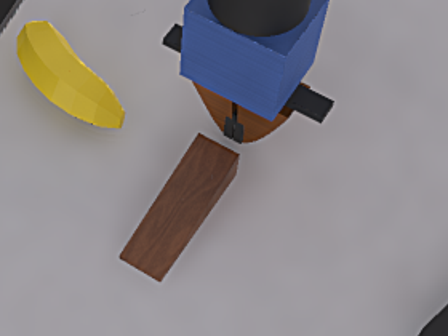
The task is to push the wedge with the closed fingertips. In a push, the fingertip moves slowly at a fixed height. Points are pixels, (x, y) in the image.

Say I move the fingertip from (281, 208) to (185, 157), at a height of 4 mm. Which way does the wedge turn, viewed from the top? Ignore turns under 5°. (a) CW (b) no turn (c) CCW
c
